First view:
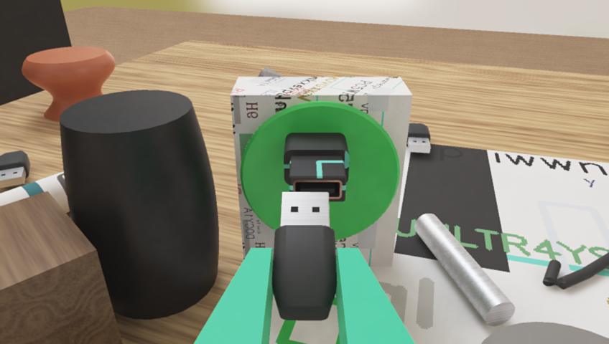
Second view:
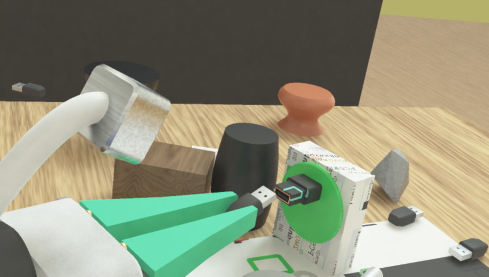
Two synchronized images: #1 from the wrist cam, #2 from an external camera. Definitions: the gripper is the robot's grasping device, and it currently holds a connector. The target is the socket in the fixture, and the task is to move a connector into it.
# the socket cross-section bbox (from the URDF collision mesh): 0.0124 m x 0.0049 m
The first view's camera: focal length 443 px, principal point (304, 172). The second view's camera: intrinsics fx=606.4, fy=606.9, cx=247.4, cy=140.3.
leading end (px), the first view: (305, 196)
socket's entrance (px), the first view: (317, 189)
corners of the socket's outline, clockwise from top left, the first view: (295, 182), (340, 182), (339, 197), (295, 197)
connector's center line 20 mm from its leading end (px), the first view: (304, 265)
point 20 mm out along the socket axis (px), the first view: (319, 232)
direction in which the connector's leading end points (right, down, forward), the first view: [0.01, -0.76, 0.65]
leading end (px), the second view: (270, 192)
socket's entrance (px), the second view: (282, 195)
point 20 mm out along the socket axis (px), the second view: (258, 202)
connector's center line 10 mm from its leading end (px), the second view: (258, 200)
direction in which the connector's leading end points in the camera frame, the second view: [0.75, -0.47, 0.46]
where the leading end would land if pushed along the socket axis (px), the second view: (278, 189)
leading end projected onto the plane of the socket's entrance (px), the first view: (305, 182)
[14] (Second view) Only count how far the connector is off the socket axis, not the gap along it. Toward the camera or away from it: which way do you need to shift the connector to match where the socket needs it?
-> Toward
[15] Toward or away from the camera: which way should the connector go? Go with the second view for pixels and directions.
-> Toward the camera
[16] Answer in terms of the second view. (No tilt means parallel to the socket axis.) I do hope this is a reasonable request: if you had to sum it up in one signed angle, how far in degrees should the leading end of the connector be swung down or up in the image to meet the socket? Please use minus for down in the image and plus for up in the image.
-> -16.3°
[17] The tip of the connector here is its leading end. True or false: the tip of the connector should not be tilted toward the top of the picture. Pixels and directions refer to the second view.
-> True
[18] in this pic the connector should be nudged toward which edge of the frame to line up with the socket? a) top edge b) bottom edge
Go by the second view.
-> b
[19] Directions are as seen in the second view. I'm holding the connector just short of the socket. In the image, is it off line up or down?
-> up
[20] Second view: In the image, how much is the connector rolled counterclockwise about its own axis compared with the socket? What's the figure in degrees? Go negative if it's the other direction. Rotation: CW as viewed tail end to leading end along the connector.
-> 0.0
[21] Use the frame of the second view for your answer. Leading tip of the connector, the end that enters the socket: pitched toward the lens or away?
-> Toward the lens
